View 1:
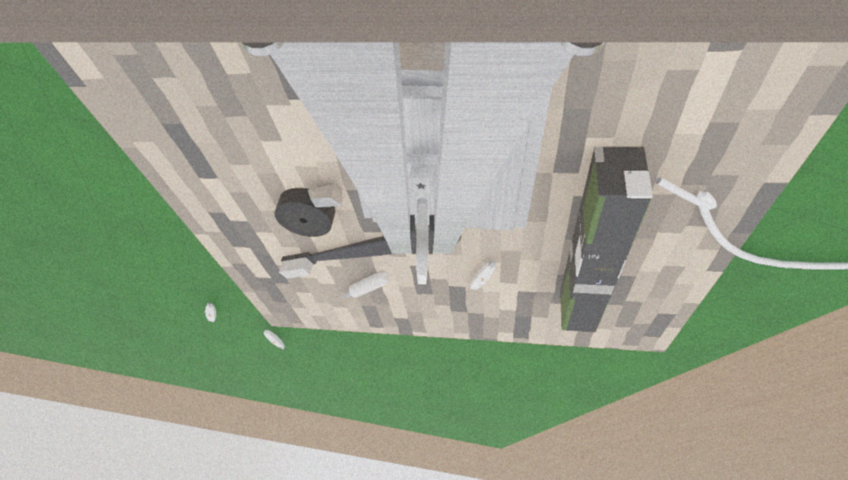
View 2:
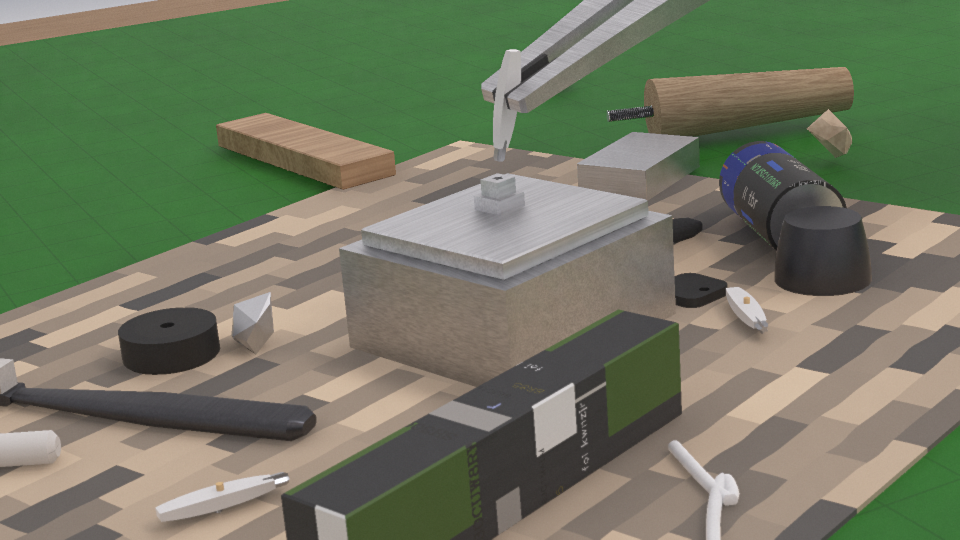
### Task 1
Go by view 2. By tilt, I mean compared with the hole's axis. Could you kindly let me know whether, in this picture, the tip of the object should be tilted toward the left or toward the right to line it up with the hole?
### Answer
The tip should be tilted toward the right.
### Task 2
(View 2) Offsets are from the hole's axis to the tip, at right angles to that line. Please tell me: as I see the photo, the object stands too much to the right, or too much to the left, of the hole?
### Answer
Too much to the right
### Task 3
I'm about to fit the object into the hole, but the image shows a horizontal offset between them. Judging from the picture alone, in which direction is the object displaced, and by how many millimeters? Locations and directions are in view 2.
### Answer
Right, 0.9 mm.
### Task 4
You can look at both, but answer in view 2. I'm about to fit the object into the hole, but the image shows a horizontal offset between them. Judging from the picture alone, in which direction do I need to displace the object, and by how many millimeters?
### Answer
Left, 0.9 mm.
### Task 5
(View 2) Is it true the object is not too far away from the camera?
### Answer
Yes
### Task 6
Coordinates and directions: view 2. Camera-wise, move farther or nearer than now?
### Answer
Farther
